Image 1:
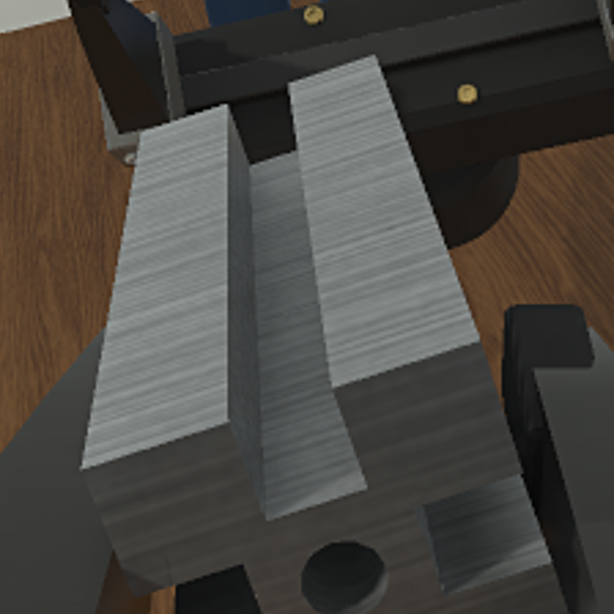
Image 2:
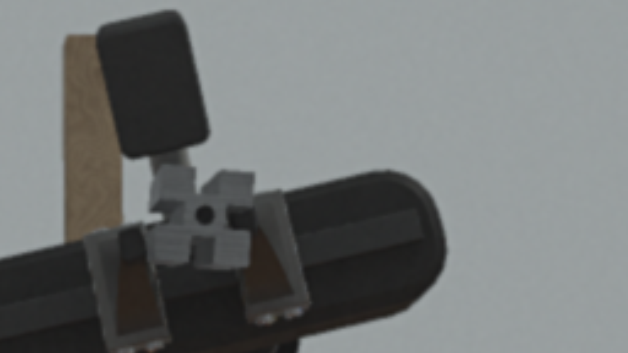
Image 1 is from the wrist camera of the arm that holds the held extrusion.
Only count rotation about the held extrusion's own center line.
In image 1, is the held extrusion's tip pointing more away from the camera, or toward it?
away
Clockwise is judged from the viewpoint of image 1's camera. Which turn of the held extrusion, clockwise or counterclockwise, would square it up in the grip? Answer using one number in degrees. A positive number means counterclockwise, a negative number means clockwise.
-18
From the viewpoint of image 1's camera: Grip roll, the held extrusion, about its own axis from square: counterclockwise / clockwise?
counterclockwise
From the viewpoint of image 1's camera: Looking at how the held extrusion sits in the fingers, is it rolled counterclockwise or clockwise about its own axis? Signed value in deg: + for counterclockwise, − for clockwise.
18
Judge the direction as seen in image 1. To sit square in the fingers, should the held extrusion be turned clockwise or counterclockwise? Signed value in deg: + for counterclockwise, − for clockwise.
-18
